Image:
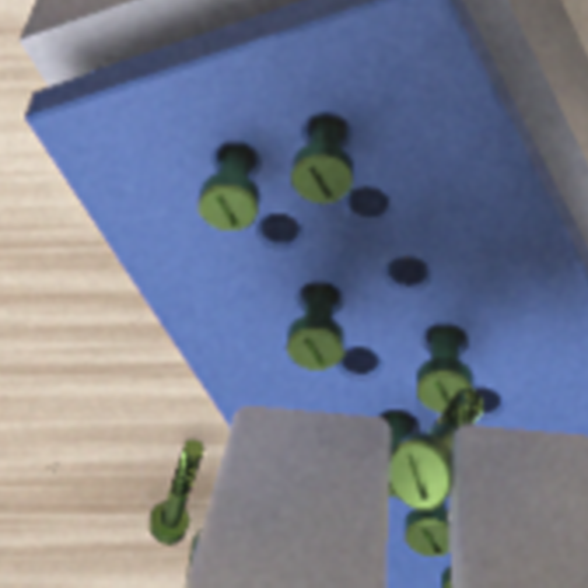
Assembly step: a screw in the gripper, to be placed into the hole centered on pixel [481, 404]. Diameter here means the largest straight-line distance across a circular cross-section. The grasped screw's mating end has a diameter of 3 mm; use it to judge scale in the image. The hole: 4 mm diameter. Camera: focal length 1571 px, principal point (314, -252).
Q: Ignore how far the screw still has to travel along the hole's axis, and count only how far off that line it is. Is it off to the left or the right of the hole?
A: left
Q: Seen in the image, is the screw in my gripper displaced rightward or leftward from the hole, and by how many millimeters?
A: Leftward, 1.3 mm
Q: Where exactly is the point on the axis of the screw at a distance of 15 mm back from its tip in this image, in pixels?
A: (426, 464)
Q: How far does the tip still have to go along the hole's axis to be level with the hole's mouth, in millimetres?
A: 10.5 mm
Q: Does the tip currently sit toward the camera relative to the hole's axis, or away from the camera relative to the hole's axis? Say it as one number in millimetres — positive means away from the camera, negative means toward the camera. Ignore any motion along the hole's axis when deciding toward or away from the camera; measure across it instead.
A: -12.2
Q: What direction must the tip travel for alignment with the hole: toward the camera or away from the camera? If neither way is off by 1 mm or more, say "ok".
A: Away
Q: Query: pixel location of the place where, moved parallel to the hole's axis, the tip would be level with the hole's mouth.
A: (467, 317)
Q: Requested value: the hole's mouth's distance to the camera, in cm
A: 17.7 cm
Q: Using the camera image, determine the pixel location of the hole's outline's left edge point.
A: (462, 403)
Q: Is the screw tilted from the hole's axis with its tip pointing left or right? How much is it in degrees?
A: Right, 14 deg
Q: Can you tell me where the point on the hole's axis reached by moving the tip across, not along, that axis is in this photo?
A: (482, 491)
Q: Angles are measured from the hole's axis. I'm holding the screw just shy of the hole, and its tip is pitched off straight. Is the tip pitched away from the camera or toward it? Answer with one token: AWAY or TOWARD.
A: AWAY
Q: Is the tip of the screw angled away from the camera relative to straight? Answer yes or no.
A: yes
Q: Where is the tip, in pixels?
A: (468, 402)
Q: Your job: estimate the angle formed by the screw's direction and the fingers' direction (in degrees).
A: 16 deg
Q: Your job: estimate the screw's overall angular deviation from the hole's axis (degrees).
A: 32 deg
